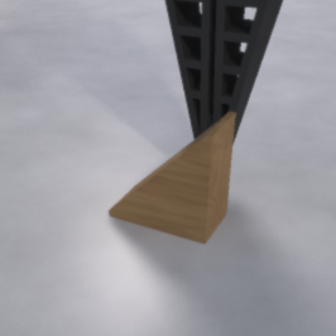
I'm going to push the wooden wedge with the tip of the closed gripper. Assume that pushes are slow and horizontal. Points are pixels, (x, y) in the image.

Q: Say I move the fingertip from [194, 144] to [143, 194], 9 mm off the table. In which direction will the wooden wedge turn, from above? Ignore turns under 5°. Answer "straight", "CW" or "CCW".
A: CCW
